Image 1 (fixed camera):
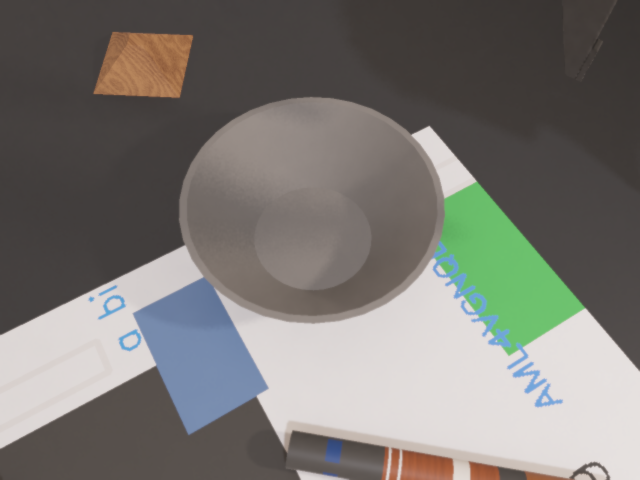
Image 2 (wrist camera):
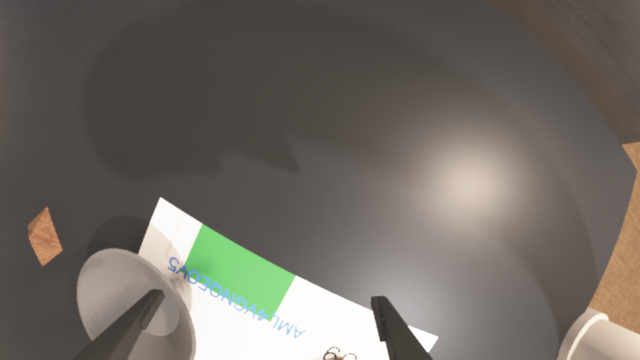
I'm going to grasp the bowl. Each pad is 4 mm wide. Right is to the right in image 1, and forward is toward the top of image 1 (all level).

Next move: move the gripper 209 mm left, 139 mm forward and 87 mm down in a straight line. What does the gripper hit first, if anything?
Nothing
